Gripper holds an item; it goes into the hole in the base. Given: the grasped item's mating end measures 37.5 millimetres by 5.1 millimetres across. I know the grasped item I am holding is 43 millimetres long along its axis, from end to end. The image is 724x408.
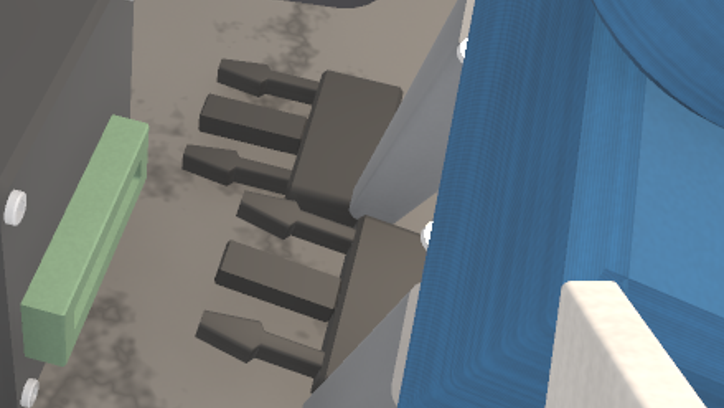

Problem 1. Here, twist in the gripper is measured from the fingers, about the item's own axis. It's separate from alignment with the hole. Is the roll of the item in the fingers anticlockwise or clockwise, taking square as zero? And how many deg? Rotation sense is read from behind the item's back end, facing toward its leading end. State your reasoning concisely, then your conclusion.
Across its leading end, its midline runs from (196, 331) to (242, 196)
Square in the fingers, that would run from (194, 336) to (244, 190)
So it's rolled about 7° clockwise
=> 7 degrees clockwise

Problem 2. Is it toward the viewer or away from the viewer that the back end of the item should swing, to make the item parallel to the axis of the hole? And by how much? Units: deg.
6 degrees toward

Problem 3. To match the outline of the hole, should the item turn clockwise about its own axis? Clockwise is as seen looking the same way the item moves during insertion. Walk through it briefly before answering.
Across its leading end, its midline runs from (196, 331) to (242, 196)
Matched to the hole, that would run from (197, 328) to (241, 199)
So it's rolled about 4° anticlockwise
=> yes

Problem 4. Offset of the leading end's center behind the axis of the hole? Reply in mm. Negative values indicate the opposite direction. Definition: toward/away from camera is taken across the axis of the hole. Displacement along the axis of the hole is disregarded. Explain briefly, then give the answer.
Leading end at (220, 261), hole at (109, 240)
Gap along the axis ≈ 18.8 mm
Pushed straight in, it lands at (127, 236)
Its miss has a component of 16.9 px away from the viewer
Scale that way ≈ 1.0 px/mm
Offset = 16.9 / 1.0 = 16.9 mm
=> 16.9

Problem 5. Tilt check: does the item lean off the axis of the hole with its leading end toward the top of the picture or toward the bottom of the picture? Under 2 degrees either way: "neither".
up
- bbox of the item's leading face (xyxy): [194, 188, 245, 338]
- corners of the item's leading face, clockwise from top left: (245, 188), (199, 324), (194, 338), (239, 203)
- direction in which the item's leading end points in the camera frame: [-0.94, -0.33, 0.00]
